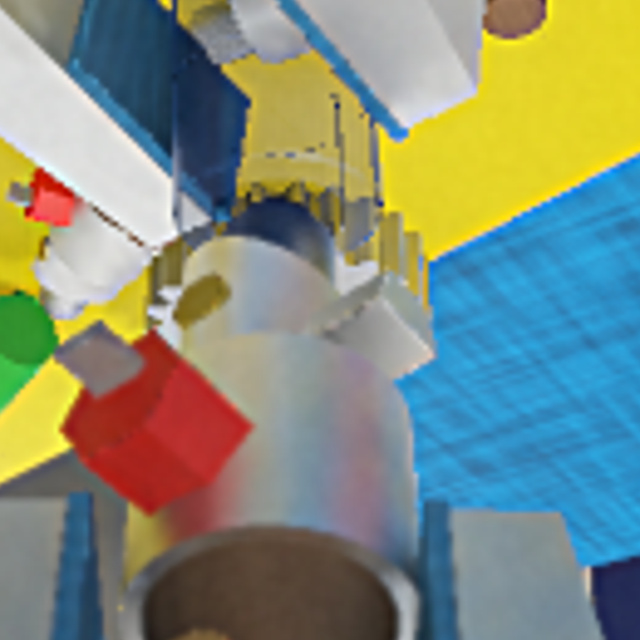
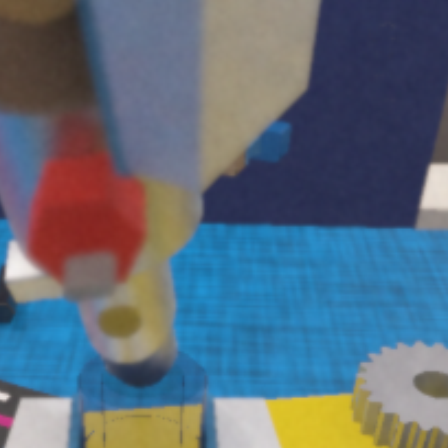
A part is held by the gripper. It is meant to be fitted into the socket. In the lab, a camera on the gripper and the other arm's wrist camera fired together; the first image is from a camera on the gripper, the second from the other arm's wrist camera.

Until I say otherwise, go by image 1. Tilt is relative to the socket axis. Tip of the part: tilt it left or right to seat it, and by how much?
Left by 2°
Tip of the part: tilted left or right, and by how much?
Right by 2°
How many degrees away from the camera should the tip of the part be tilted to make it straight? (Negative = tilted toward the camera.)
-19°
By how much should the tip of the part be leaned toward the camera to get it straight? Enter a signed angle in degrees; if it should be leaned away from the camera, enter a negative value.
19°
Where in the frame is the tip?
[276, 231]
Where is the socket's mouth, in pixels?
[278, 218]
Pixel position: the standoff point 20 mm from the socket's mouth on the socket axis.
[287, 449]
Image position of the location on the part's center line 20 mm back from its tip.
[273, 411]
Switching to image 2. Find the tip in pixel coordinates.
[143, 367]
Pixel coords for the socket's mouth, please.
[142, 375]
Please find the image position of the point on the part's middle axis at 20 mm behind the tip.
[112, 238]
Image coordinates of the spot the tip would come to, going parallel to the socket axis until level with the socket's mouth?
[143, 375]
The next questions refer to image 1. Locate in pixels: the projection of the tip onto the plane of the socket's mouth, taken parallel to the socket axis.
[276, 218]
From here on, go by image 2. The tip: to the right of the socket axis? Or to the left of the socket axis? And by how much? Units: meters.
0.0001 m right
